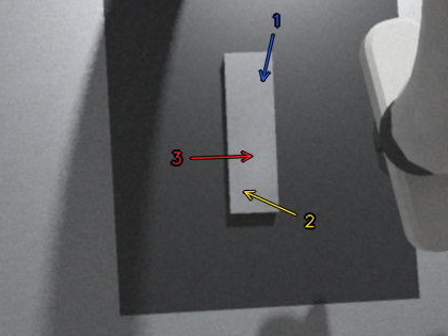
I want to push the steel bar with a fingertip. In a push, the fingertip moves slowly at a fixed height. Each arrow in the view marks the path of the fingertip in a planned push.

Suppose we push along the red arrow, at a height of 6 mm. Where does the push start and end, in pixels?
From [191, 158] to [251, 156]

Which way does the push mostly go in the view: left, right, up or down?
right

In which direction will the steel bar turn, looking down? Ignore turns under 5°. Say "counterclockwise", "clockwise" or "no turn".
counterclockwise
